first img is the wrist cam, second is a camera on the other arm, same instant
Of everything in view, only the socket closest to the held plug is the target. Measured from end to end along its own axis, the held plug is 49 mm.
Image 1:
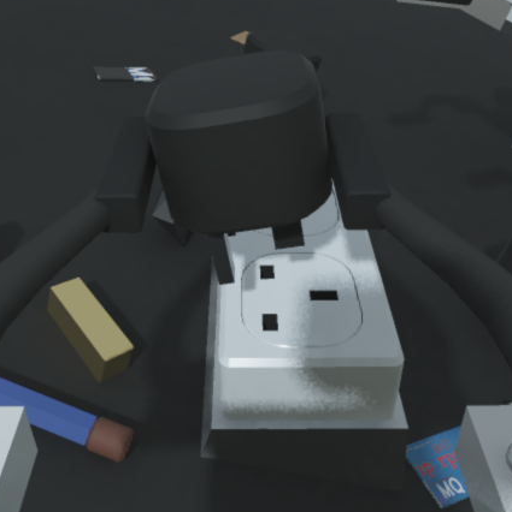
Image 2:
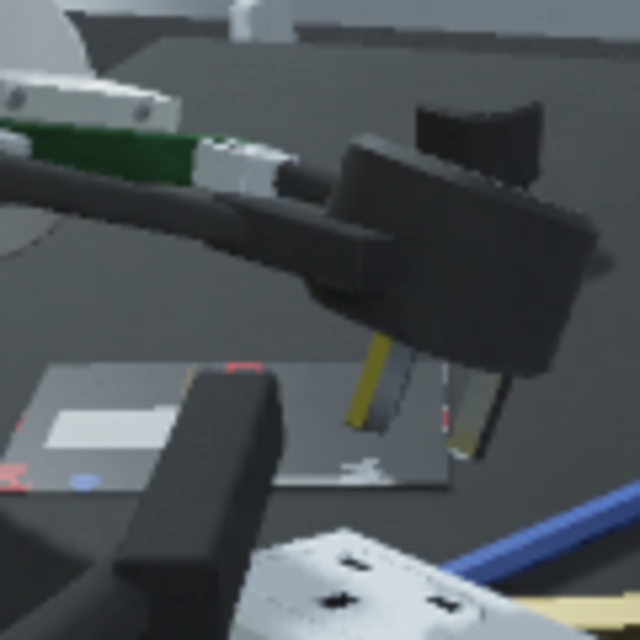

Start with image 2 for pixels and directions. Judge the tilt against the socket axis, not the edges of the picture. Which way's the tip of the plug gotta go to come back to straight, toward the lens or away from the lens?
Away
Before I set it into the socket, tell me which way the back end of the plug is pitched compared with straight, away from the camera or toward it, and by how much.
Away from the camera by 4.0°
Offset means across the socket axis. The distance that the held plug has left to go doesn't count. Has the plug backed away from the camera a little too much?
Yes
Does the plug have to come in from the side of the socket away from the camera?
Yes
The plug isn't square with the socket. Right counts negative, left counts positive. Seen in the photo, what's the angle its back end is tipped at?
-9.8°
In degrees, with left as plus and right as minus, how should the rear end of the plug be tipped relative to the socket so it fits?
+9.8°
